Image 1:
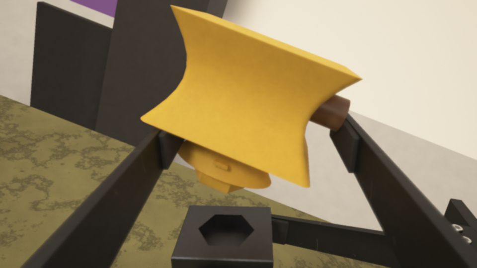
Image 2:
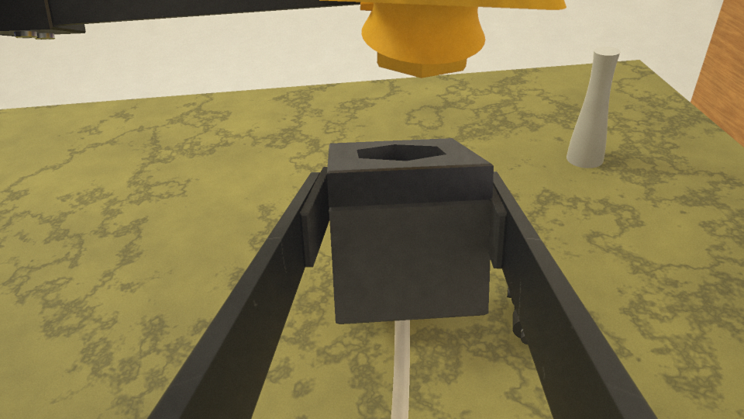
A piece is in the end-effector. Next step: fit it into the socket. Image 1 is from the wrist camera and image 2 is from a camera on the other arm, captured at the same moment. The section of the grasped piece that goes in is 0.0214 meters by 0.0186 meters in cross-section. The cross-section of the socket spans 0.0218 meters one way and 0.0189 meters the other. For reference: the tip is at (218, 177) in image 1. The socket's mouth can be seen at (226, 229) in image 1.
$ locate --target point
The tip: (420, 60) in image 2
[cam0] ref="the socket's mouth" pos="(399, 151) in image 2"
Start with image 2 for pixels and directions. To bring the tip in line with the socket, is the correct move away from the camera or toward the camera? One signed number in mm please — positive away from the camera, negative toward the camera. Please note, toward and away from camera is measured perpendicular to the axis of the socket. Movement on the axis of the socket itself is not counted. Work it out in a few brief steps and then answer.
Image 2: tip at (420, 60), socket at (399, 151)
Image 1: tip at (218, 177), socket at (226, 229)
Let g be the gap along the axis, d the offset away from image 2's camera, and s the offset to the right in image 2
s ≈ 4.7 mm
In image 2 it looks 19.7 mm out along the axis: 0.99 g + 0.17 d = 19.7
In image 1 it looks -2.1 mm across the axis (right is positive): -0.97 d + 0.26 s = -2.1
Solving: g = 19.3 mm, d = 3.4 mm
Answer: -3.4

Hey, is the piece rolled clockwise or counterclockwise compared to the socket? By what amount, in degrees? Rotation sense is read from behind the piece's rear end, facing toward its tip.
Clockwise, 7°

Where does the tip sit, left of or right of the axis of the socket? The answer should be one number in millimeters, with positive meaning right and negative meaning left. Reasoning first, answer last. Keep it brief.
Tip at (420, 60), socket at (399, 151)
Gap along the axis ≈ 19.4 mm
Pushed straight in, it lands at (420, 148)
Its miss has a component of 21.0 px right
Scale that way ≈ 4.44 px/mm
Offset = 21.0 / 4.44 = 4.7 mm
Answer: 4.7

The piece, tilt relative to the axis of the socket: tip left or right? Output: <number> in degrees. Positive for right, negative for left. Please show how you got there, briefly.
Tip at (420, 60)
10 mm back along its center line: (424, 12)
If it were straight, that would be at (420, 11)
The difference has a component of 3.8 px right
At about 4.8 px/mm, that's 3.8 / 4.8 = 0.8 mm
Its rear end leans asin(0.8 / 10) = 5° that way, so its tip points left
Answer: -5

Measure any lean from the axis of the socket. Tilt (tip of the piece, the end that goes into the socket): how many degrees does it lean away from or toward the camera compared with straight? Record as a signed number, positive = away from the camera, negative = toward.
20°
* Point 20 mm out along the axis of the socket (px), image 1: (224, 183)
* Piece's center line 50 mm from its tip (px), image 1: (267, 49)
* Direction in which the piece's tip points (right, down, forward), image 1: [-0.34, 0.88, 0.33]
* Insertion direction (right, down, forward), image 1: [0.01, 0.93, 0.36]
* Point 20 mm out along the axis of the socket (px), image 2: (398, 58)
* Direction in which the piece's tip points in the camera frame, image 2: [-0.03, 0.81, 0.59]
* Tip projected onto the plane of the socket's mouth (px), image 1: (220, 220)
